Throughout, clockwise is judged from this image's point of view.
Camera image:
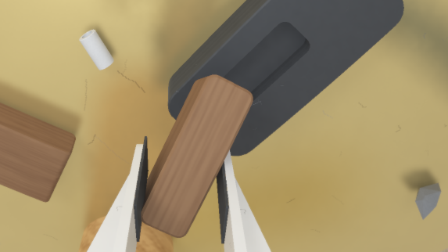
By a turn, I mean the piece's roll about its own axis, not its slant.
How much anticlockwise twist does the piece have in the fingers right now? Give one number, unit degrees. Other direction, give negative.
-25
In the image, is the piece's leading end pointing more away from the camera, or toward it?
Away
